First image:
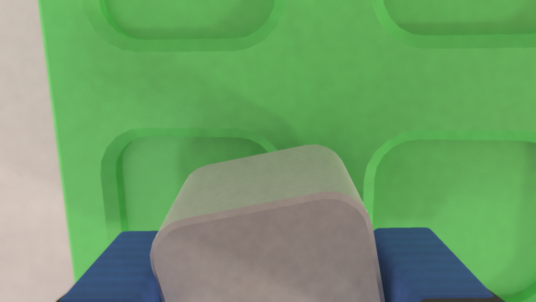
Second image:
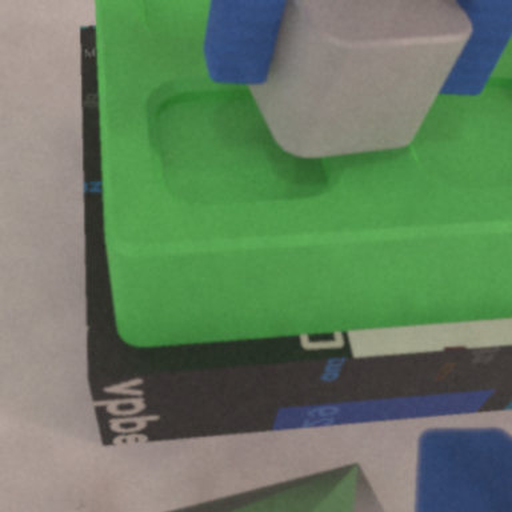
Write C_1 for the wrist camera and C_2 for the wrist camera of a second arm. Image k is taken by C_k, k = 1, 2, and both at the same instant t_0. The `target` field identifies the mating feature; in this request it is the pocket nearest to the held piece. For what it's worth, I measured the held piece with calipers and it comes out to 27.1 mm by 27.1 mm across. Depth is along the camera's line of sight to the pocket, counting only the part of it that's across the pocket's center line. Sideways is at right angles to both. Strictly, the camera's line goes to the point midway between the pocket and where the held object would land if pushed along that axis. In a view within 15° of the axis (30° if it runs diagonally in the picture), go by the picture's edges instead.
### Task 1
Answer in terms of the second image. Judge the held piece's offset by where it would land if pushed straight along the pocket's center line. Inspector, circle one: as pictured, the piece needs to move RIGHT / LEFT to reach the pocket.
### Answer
Left
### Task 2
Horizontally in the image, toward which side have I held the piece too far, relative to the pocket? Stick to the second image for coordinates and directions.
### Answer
The right.
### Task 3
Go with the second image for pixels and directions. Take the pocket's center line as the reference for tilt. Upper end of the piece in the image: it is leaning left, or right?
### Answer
right
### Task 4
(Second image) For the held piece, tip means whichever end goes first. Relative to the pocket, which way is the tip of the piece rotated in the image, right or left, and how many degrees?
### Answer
Left, 7 degrees
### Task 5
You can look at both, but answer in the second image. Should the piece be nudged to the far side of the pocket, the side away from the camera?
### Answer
No
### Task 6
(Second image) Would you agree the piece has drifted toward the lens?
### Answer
No
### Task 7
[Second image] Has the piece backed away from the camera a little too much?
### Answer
Yes
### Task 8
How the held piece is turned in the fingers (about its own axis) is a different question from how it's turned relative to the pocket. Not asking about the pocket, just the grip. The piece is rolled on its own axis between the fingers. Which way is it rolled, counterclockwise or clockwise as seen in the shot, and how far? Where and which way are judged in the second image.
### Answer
Counterclockwise, 11°
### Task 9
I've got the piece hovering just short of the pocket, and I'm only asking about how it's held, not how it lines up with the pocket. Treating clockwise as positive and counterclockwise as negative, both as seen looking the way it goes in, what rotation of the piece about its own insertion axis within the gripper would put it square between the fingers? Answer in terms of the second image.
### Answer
11°
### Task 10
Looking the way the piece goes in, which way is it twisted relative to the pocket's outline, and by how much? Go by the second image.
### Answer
Counterclockwise, 11°
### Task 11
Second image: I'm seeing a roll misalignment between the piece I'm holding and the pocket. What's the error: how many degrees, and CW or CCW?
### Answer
11° CCW
